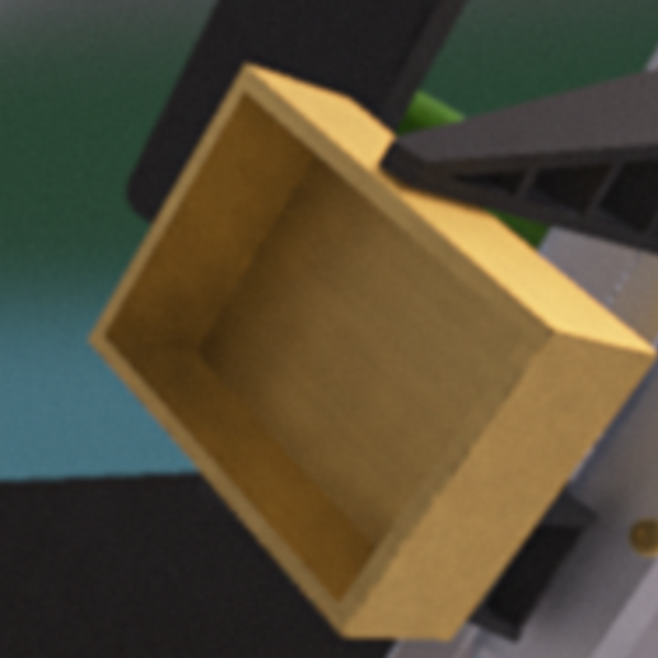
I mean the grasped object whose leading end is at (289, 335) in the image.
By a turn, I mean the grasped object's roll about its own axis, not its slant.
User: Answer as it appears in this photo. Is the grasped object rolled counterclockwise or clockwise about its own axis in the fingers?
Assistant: clockwise
